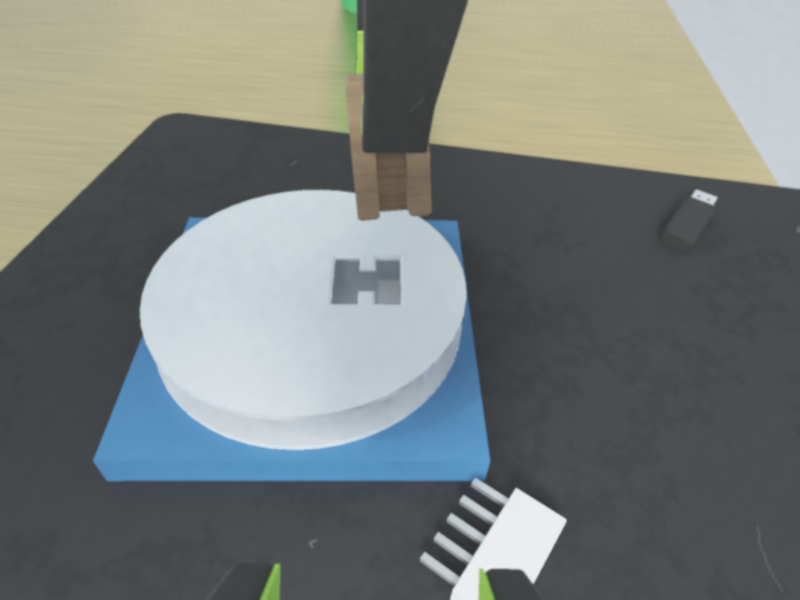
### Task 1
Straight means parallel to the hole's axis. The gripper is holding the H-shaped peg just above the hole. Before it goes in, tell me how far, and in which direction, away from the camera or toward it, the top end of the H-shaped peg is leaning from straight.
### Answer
18 degrees, away from the camera

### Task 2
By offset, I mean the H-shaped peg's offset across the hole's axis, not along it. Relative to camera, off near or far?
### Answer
Near

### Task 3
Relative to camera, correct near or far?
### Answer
Far

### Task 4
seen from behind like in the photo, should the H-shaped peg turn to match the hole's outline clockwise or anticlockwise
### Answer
clockwise

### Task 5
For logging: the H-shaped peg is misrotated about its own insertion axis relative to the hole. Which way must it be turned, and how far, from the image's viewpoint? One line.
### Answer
clockwise 5 degrees

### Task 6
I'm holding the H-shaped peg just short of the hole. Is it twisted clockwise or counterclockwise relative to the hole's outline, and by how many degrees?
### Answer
Counterclockwise, 5 degrees.

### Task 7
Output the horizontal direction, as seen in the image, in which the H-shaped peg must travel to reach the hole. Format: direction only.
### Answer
left

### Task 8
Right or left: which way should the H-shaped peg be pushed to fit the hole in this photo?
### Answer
It should be pushed to the left.

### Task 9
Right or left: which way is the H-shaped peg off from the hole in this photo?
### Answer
It's off to the right.

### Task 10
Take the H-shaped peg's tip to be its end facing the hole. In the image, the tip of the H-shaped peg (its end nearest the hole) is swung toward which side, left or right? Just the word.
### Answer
right
